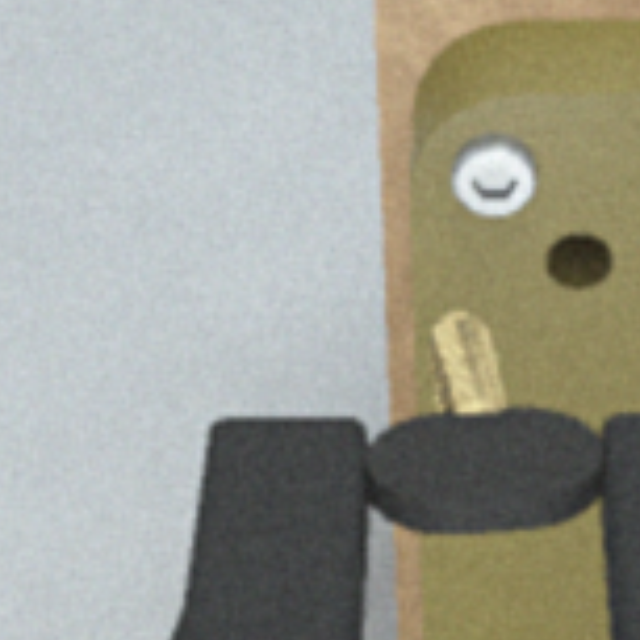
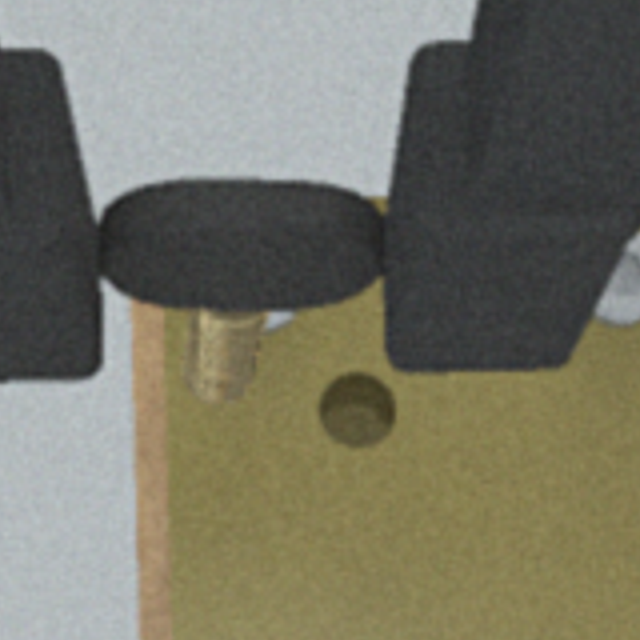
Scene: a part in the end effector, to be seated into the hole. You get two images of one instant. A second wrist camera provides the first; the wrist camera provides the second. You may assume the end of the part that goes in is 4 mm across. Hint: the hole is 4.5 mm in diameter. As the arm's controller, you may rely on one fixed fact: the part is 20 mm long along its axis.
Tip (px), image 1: (458, 339)
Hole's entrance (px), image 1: (579, 261)
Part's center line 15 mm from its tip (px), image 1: (484, 468)
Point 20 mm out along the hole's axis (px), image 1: (593, 457)
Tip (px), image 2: (217, 372)
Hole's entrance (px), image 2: (357, 410)
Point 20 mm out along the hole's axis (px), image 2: (374, 309)
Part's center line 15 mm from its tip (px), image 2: (241, 251)
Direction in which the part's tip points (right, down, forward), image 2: [-0.14, 0.23, 0.96]
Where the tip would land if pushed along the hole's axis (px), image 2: (220, 411)
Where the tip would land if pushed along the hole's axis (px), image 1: (459, 261)
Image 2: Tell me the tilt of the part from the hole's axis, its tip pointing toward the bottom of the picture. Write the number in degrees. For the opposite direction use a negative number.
7
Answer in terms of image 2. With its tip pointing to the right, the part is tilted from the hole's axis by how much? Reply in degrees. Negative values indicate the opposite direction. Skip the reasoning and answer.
-6
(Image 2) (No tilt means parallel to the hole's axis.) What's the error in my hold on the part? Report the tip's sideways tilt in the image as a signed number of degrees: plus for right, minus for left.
-6°
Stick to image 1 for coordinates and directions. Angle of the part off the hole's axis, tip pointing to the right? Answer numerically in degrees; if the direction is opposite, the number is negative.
-6
